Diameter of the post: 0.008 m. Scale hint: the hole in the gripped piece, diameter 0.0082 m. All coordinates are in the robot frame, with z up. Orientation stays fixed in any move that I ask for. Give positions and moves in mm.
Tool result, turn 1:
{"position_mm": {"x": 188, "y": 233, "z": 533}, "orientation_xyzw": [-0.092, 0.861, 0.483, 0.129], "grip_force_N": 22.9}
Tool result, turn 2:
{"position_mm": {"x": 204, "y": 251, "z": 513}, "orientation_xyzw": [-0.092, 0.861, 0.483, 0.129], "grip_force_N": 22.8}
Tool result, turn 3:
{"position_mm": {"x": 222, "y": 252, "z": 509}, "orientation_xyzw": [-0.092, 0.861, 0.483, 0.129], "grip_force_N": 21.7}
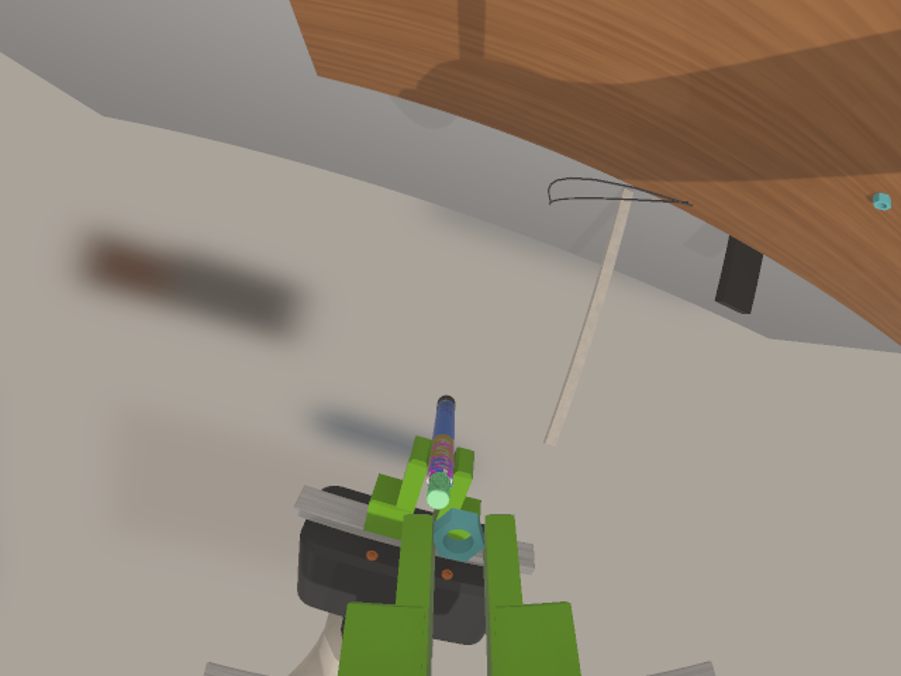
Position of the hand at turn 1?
{"x": 188, "y": 233, "z": 533}

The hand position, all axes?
{"x": 222, "y": 252, "z": 509}

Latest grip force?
21.7 N
